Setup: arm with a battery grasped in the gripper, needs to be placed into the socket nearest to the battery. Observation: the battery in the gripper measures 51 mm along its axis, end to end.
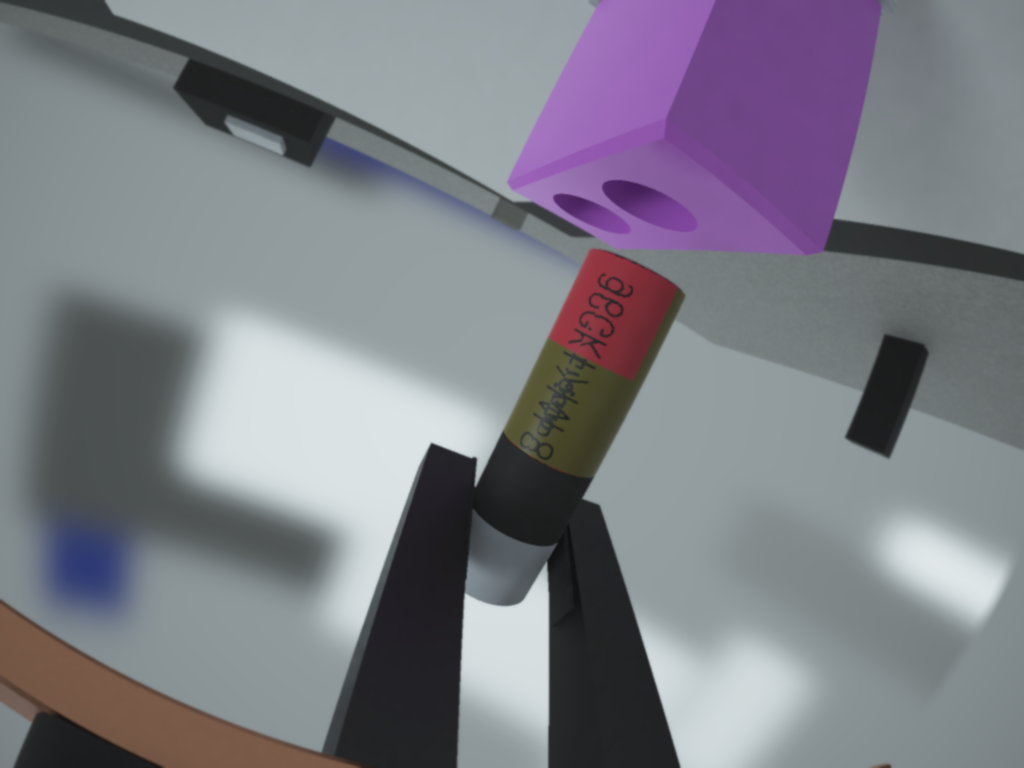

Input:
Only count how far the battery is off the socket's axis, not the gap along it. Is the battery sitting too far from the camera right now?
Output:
No

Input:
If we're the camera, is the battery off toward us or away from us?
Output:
toward us

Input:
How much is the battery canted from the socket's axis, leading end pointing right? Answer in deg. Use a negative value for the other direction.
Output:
2

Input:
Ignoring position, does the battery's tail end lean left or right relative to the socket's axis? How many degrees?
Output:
2° left

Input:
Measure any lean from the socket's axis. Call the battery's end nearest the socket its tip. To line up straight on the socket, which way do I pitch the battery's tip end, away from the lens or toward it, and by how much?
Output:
Away from the lens, 4°

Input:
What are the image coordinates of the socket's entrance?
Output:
(649,206)

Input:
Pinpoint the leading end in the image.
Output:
(638,270)

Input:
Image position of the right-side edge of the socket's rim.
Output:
(696,228)

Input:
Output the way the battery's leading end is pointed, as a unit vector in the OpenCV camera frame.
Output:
[0.42, -0.89, -0.17]

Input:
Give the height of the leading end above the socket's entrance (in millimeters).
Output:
10.9

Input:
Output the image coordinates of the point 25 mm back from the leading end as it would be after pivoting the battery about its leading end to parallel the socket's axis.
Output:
(561,441)

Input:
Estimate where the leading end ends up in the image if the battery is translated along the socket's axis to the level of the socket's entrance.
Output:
(668,201)
